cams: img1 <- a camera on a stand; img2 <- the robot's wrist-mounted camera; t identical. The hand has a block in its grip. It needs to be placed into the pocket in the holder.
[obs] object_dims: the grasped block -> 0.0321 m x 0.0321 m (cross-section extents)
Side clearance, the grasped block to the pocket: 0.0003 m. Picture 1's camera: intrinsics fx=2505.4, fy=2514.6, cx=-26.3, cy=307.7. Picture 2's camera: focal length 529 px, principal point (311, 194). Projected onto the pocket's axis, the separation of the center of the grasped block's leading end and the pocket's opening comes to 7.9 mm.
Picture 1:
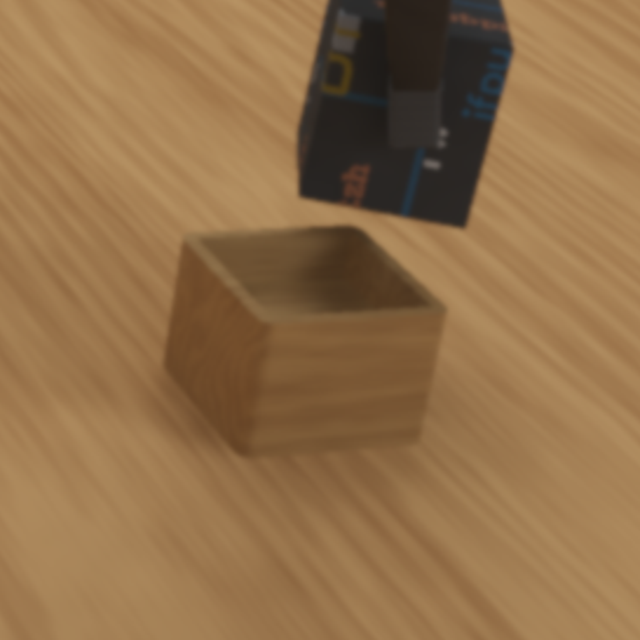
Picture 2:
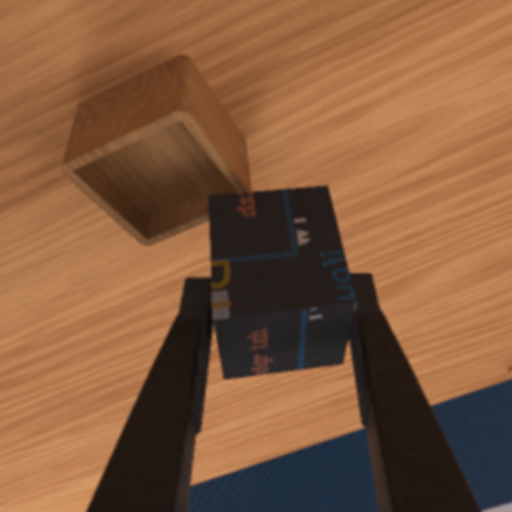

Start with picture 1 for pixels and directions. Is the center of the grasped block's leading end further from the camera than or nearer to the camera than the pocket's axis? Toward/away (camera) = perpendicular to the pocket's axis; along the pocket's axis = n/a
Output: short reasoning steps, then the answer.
Picture 1: leading end at (378, 182), pocket at (312, 271)
Picture 2: leading end at (269, 226), pocket at (162, 186)
Let g be the gap along the axis, d the offset away from picture 1's camera, and s the offset to the right in picture 1
s ≈ 8.9 mm
In picture 1 it looks 19.2 mm out along the axis: 0.91 g + 0.41 d = 19.2
In picture 2 it looks 30.3 mm across the axis (right is positive): 1.0 d + 0.09 s = 30.3
Solving: g = 7.8 mm, d = 29.5 mm
Answer: Further
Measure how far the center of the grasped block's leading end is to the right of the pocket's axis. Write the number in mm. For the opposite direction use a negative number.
+8.9
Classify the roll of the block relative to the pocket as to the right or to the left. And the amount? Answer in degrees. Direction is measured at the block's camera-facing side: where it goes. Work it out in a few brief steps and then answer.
Across its leading end, its midline runs from (299, 167) to (457, 197)
Matched to the pocket, that would run from (307, 182) to (447, 183)
So it's rolled about 25° to the left
Answer: Left, 25°
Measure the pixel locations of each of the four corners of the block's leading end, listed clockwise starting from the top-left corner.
(298, 138), (451, 167), (462, 229), (300, 198)
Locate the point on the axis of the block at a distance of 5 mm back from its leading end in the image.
(383, 159)
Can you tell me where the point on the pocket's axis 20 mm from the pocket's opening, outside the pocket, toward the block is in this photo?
(330, 172)
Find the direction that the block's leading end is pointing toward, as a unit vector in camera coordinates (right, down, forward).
[-0.16, 0.89, 0.44]
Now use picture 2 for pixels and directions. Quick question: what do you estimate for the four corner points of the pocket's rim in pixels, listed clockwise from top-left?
(71, 170), (181, 120), (243, 199), (147, 240)
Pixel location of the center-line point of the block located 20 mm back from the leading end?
(277, 285)
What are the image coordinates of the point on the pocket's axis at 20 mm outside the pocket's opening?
(159, 240)
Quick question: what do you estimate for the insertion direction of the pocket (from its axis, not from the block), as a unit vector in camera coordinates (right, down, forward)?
[-0.16, -0.70, 0.70]
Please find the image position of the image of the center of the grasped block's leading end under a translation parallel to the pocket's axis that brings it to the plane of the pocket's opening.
(266, 207)
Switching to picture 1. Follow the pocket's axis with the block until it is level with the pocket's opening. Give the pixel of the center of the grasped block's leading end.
(370, 219)
